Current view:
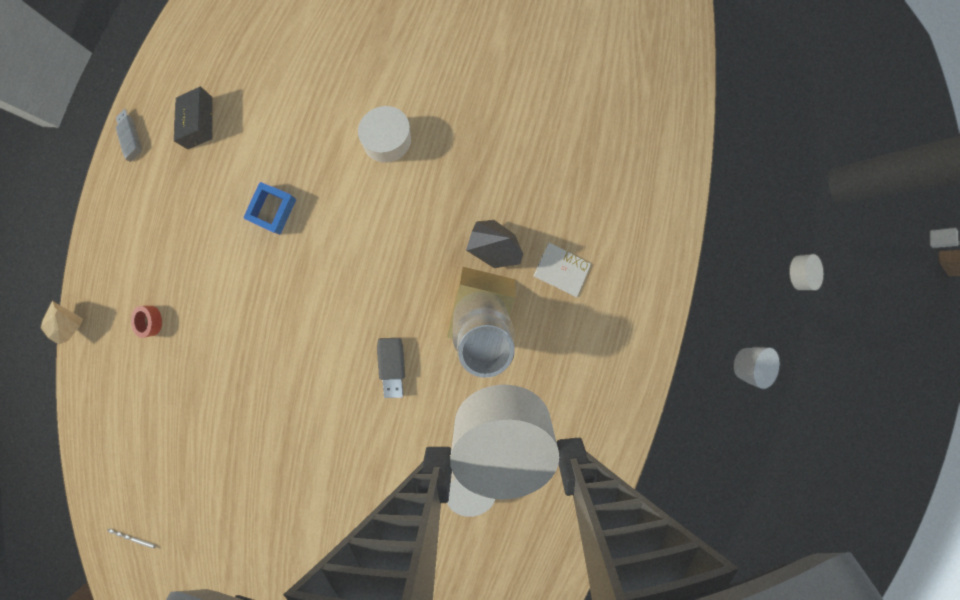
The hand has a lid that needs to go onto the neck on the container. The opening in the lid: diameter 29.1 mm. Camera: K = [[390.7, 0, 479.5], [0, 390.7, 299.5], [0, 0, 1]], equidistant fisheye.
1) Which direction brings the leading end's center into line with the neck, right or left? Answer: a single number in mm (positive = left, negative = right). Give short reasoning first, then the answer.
Leading end at (502, 424), neck at (486, 352)
Gap along the axis ≈ 61.2 mm
Pushed straight on, it lands at (489, 353)
Its miss has a component of 3.3 px right
Scale that way ≈ 2.12 px/mm
Offset = 3.3 / 2.12 = 1.6 mm
So: +1.6
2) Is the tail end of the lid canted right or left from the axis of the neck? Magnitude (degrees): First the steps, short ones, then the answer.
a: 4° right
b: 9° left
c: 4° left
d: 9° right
Leading end at (502, 424)
10 mm back along its center line: (503, 443)
If it were straight, that would be at (505, 442)
The difference has a component of 2.3 px left
At about 3.24 px/mm, that's 2.3 / 3.24 = 0.7 mm
Its tail end leans asin(0.7 / 10) = 4° that way, so its leading end points right
So: c
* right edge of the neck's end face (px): (513, 347)
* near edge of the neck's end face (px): (481, 327)
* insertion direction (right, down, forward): [-0.05, -0.26, 0.96]
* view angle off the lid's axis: 36°
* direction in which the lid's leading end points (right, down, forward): [0.02, -0.31, 0.95]
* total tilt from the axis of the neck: 4°
